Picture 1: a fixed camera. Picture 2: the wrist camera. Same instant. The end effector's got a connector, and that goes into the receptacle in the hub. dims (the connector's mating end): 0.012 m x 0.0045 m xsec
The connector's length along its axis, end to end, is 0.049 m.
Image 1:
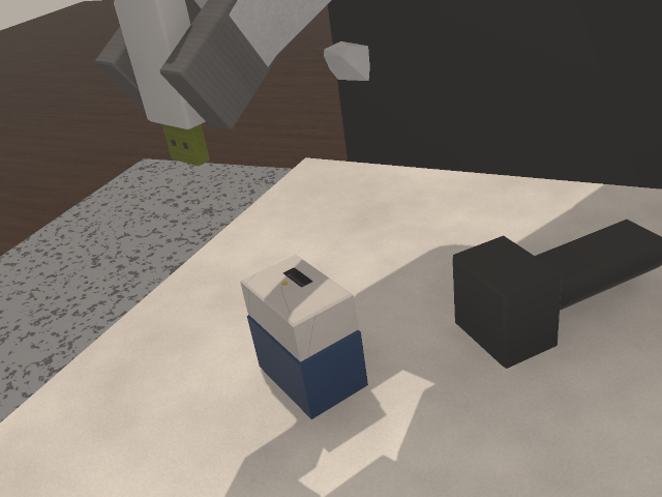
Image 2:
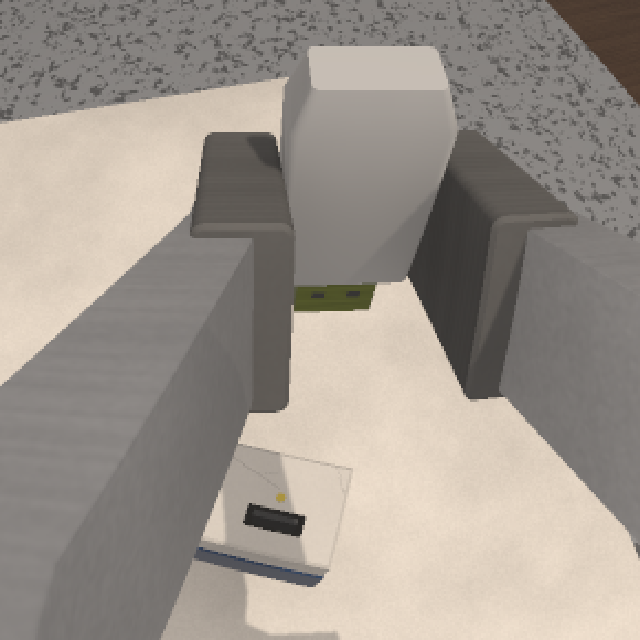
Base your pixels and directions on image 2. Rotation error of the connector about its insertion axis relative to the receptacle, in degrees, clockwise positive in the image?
-15.4
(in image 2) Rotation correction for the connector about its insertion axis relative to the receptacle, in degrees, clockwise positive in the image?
+15.4
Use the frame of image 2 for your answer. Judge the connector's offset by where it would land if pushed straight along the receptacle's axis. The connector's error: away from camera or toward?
Away from the camera.
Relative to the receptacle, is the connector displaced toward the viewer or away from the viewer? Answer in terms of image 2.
Away from the viewer
